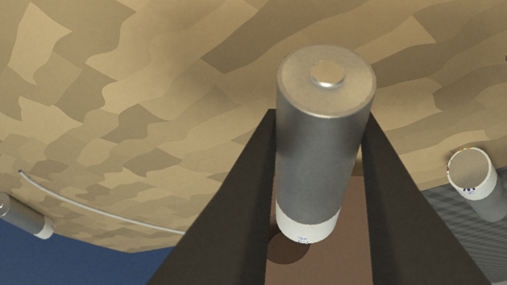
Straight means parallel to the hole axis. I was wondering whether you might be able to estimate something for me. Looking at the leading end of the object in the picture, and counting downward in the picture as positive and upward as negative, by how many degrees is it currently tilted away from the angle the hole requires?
+8°
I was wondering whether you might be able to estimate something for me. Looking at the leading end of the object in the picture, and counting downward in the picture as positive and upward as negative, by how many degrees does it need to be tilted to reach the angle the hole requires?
-8°
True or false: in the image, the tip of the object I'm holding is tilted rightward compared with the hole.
False
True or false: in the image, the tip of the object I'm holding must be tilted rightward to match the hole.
True
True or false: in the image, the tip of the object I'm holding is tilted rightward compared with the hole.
False
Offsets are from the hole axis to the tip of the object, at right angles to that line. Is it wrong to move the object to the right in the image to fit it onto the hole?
Yes
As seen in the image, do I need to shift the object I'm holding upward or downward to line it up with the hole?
downward
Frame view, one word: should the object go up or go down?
down
